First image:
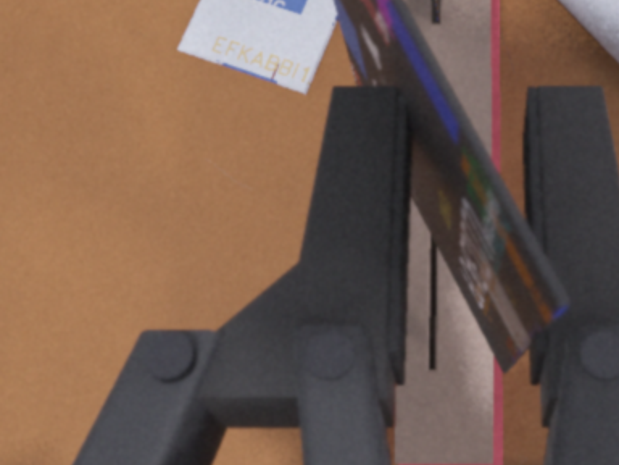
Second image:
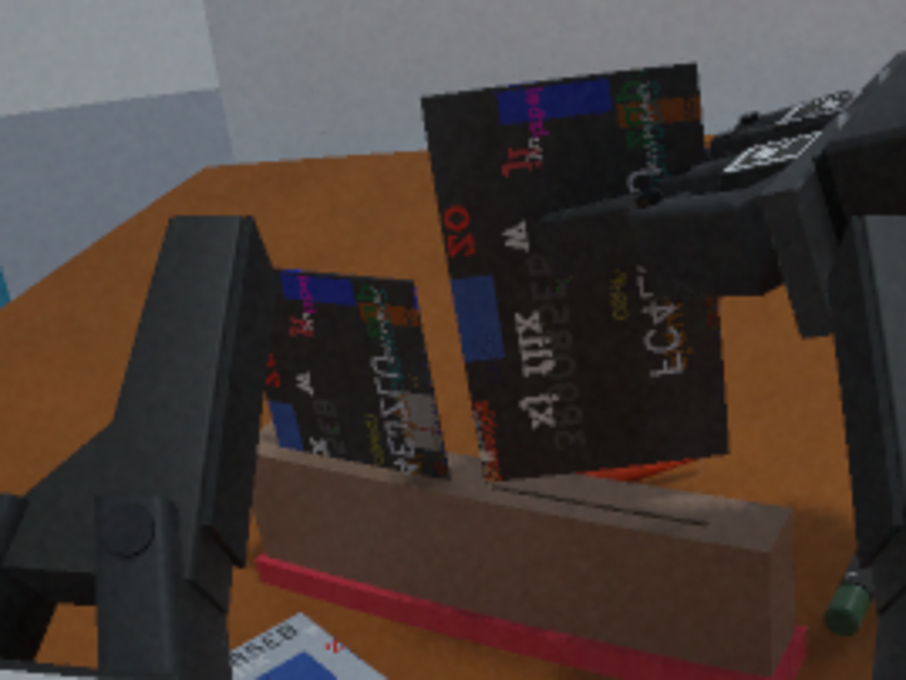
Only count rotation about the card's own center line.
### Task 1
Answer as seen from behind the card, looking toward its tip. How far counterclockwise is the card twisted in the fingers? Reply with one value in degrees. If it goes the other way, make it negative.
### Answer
28
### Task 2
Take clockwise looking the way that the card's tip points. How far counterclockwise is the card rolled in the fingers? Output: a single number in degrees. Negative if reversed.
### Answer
28
